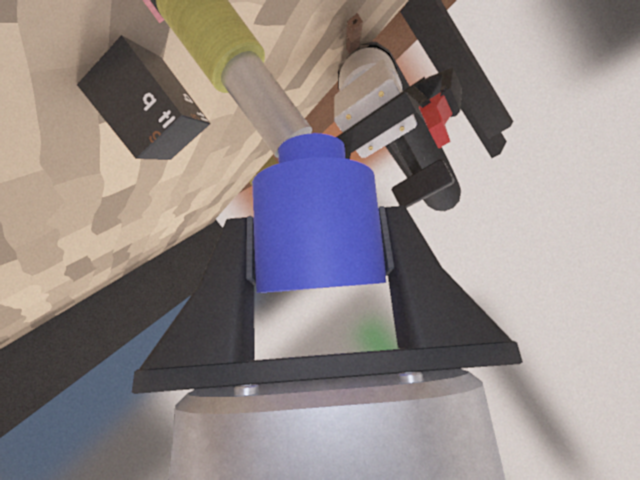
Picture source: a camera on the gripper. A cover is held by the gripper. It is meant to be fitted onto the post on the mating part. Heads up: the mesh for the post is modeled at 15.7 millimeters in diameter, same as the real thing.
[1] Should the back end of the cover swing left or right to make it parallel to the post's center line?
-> right
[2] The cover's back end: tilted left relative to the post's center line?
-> yes
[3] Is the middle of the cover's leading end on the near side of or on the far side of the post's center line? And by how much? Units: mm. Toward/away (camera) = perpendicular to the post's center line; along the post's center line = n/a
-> near side, 1.5 mm
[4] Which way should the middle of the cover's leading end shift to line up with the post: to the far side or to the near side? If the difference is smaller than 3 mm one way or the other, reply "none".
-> none
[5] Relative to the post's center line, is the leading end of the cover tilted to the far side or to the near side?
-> far side
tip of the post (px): (293, 142)
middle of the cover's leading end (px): (311, 149)
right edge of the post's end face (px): (311, 128)
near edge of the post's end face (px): (288, 136)
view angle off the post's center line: 72.9°
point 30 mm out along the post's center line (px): (345, 212)
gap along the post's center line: 6.1 mm
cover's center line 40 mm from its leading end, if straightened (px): (381, 244)
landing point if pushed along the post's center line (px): (300, 135)
